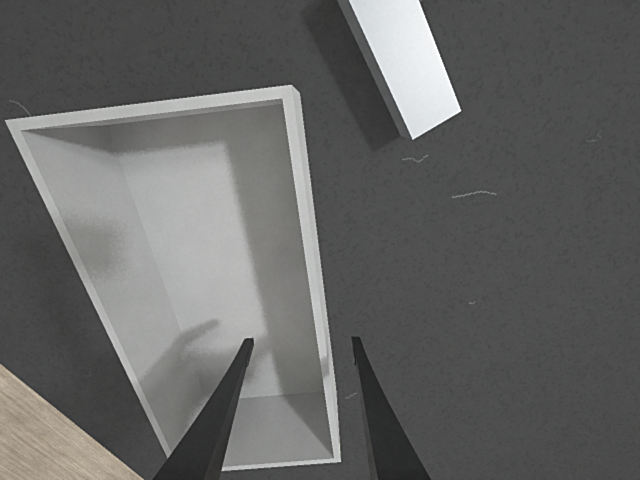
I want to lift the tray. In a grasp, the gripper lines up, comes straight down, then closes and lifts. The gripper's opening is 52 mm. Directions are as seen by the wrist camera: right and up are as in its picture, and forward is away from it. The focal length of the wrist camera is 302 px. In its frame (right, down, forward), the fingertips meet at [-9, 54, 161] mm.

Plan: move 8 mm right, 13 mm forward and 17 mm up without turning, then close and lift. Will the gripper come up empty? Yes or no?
No

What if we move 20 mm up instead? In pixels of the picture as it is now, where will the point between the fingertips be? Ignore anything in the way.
[302, 302]

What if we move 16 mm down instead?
[302, 370]

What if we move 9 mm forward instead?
[303, 334]

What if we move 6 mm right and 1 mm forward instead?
[313, 339]

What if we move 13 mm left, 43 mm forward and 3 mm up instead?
[287, 314]

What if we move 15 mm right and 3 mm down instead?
[331, 346]

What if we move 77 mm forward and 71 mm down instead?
[308, 397]

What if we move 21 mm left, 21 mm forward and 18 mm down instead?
[269, 359]
